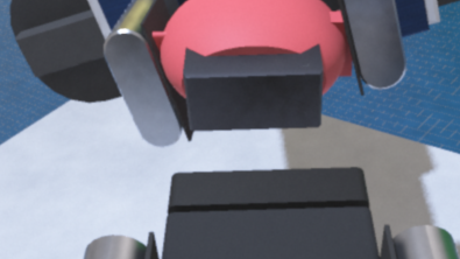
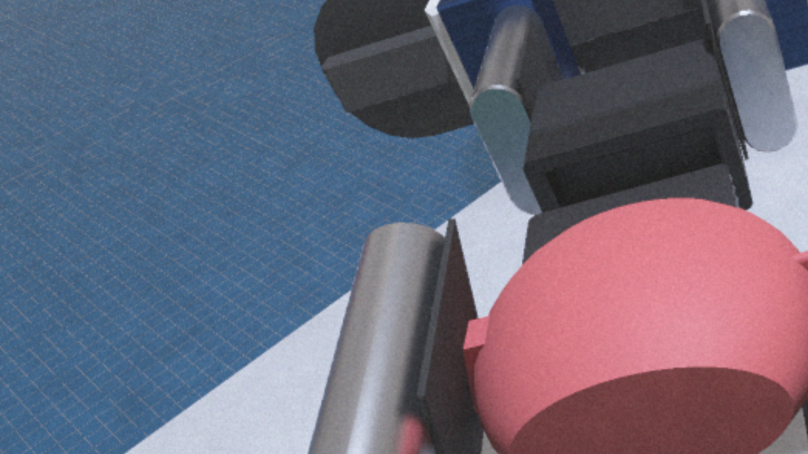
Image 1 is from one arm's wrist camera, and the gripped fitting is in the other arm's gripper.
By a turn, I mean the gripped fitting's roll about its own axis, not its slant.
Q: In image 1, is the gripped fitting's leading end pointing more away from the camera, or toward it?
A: toward
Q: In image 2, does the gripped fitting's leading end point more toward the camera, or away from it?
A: away
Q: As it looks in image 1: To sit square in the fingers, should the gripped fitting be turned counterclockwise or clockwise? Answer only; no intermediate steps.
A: counterclockwise
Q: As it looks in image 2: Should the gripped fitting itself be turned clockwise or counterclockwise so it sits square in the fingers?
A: clockwise
